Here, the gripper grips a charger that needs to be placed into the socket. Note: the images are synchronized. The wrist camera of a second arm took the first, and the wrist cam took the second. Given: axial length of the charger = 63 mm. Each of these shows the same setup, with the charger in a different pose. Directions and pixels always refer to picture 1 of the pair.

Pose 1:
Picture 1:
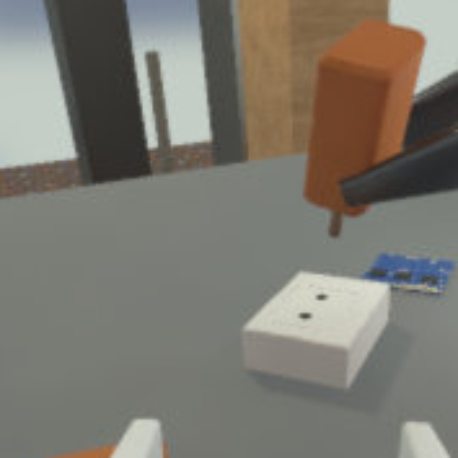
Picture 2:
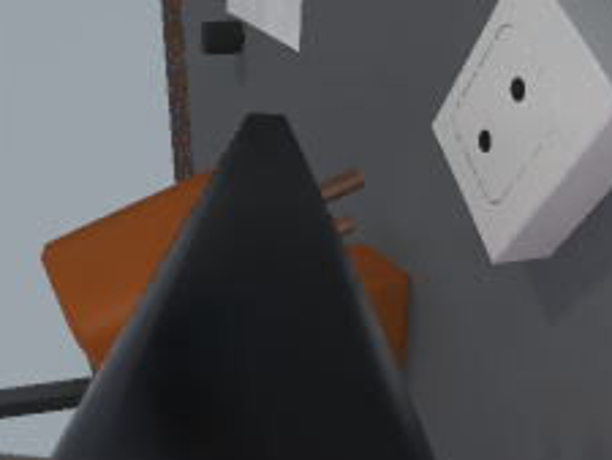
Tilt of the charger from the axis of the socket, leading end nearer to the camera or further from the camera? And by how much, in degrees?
further, 17.2°

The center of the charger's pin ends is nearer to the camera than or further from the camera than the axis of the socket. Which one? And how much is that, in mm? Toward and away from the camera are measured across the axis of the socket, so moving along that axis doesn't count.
nearer, 12.6 mm

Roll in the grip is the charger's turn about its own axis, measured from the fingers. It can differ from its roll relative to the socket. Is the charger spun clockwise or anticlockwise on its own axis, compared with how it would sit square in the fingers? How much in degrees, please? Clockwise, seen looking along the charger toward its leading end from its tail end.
clockwise, 23.3°

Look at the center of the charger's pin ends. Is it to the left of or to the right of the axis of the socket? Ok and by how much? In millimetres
right, 12.1 mm

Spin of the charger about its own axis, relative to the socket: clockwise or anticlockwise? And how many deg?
clockwise, 1.8°

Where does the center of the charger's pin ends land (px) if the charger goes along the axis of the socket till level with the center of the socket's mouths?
(343, 319)

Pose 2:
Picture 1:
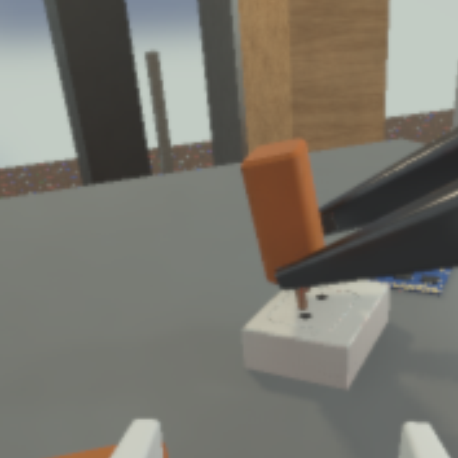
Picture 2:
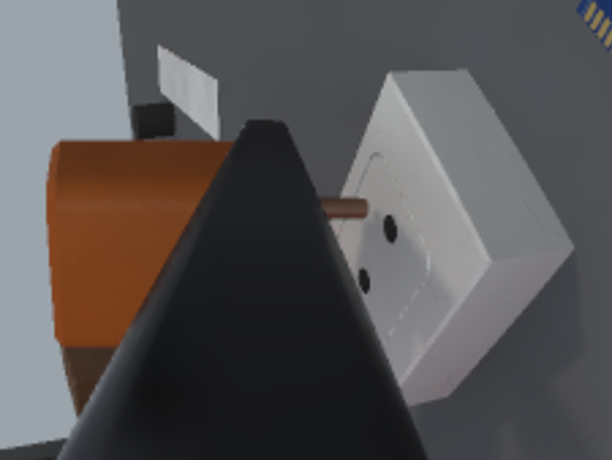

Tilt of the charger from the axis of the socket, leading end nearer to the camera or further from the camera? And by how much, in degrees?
nearer, 3.6°

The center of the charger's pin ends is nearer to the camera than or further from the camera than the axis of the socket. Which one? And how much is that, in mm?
further, 0.6 mm

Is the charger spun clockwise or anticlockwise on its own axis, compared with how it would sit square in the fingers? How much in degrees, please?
anticlockwise, 0.4°

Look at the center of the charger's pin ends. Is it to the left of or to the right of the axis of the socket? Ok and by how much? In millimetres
left, 3.7 mm

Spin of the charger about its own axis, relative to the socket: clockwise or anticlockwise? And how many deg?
anticlockwise, 18.8°

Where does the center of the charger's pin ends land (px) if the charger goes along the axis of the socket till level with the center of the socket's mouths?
(305, 305)
